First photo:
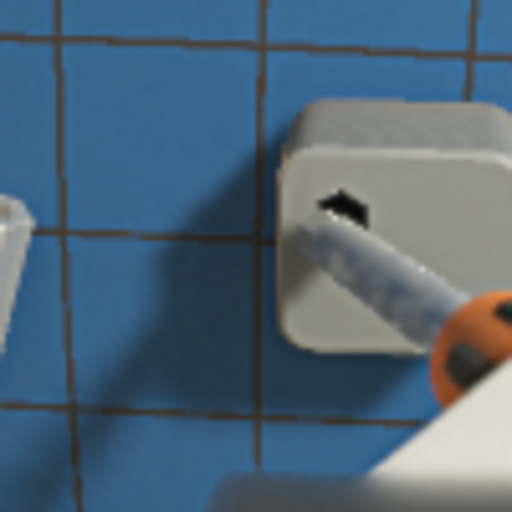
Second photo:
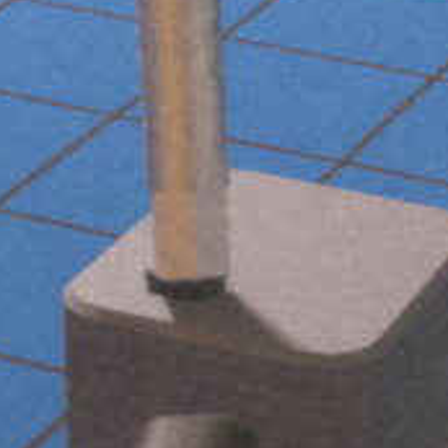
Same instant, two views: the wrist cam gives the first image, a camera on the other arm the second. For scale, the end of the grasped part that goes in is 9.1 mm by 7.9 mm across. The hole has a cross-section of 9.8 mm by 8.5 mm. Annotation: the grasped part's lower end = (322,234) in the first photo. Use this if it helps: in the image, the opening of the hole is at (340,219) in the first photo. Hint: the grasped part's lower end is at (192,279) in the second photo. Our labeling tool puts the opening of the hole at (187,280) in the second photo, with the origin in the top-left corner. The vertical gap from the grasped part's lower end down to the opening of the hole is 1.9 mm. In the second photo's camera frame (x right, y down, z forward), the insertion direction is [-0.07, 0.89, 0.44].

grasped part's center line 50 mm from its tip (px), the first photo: (408,297)
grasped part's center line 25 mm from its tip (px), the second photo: (181,50)
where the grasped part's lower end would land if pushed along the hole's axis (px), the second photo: (192,294)
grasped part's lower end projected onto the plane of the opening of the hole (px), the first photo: (322,230)
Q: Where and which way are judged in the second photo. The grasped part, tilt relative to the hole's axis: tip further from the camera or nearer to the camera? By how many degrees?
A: nearer, 20°
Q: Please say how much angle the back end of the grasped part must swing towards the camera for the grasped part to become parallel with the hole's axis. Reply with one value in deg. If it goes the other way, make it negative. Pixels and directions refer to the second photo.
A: 20
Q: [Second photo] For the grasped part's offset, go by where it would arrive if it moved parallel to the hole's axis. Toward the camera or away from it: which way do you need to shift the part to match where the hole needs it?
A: Away
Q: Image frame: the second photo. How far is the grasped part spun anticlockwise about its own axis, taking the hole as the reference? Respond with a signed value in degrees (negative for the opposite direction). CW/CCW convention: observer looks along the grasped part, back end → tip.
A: 2
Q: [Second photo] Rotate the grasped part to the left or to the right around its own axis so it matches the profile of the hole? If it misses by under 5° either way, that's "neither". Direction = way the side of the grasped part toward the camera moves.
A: neither
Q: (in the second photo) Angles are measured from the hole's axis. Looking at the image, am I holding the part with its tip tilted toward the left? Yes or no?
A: No
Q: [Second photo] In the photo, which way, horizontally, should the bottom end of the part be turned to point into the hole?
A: Left
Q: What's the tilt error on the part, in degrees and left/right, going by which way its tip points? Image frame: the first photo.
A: 15° left
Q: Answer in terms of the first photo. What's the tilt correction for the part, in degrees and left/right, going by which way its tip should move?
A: 15° right
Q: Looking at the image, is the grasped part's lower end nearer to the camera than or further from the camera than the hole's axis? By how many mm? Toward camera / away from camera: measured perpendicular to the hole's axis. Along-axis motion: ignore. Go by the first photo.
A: further, 2.3 mm
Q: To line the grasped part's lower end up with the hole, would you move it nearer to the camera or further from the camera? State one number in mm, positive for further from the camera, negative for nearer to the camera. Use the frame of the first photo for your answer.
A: -2.3
